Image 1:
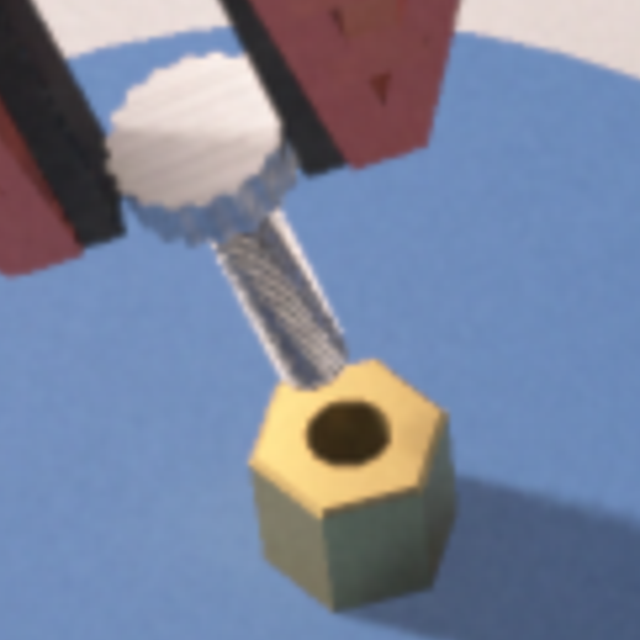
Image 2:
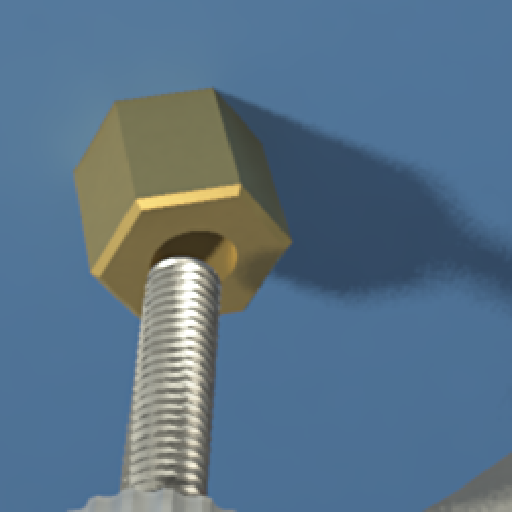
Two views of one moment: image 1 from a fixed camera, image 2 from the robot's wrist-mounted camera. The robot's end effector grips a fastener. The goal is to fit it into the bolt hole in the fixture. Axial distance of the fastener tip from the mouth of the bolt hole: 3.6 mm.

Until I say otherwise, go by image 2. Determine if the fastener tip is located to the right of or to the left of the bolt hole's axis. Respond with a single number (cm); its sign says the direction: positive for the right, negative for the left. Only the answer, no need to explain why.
-0.1
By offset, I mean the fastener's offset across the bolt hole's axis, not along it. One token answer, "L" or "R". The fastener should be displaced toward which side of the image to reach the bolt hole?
R
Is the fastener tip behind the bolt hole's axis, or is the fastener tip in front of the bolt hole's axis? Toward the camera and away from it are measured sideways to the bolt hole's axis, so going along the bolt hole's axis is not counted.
in front
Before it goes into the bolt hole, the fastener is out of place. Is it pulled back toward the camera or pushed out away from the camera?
Pulled back
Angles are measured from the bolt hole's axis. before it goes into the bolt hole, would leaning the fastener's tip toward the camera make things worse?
no
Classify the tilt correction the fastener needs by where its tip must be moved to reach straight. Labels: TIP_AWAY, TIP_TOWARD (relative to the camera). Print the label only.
TIP_TOWARD
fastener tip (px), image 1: [314, 362]
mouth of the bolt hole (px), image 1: [348, 433]
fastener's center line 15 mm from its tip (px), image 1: [225, 189]
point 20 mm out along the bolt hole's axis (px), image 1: [317, 181]
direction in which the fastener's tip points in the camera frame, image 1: [0.27, 0.40, 0.88]
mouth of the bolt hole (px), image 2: [193, 262]
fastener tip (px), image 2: [184, 283]
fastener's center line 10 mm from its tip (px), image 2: [169, 437]
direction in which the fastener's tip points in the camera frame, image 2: [0.02, -0.59, 0.81]
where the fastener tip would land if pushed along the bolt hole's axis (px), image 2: [173, 235]
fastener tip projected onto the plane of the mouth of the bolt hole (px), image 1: [320, 406]
